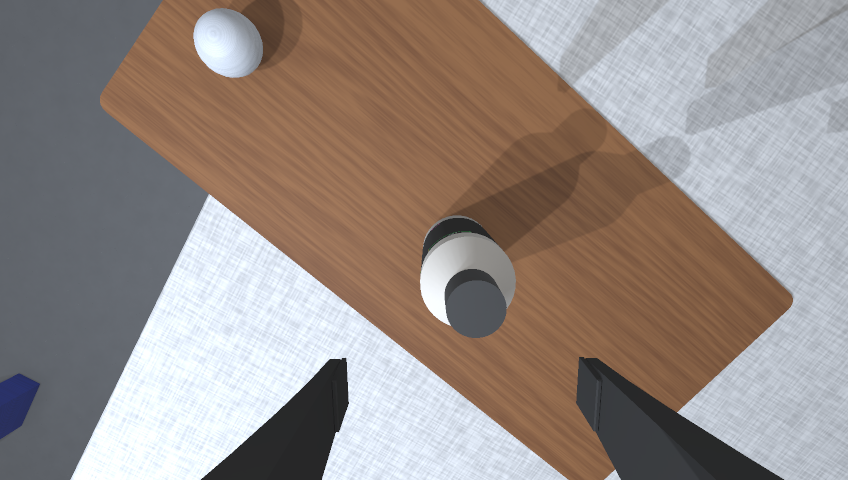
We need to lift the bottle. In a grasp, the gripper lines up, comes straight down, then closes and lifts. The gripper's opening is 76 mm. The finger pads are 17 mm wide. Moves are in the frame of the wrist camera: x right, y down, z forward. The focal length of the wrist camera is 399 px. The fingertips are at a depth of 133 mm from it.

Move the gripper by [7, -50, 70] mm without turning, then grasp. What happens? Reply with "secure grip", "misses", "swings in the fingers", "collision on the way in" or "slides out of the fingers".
misses

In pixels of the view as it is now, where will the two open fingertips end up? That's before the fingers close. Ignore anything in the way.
[388, 233] and [538, 232]
